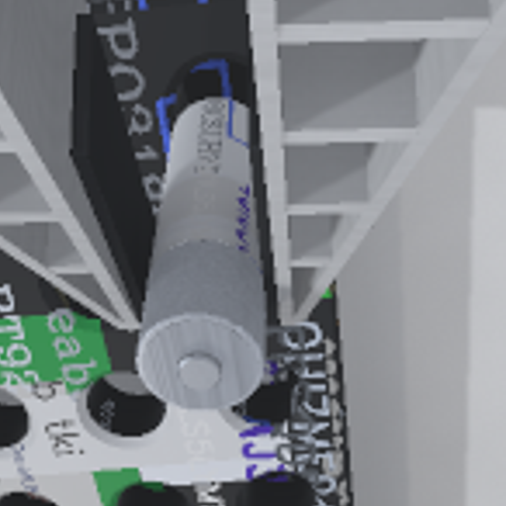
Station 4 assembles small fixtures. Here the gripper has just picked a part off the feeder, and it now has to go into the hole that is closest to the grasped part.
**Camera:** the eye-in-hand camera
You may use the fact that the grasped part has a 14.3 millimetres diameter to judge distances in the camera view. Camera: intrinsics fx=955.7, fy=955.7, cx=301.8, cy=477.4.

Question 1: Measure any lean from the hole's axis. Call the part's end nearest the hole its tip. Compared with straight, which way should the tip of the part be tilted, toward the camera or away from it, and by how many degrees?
Away from the camera, 7°
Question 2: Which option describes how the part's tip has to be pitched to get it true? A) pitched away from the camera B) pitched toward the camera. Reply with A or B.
A
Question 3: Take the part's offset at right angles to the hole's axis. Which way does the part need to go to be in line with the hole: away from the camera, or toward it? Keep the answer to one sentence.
It needs to go toward the camera.
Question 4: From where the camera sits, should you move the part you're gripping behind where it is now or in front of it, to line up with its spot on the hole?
In front
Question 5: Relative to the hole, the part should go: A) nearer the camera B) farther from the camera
A
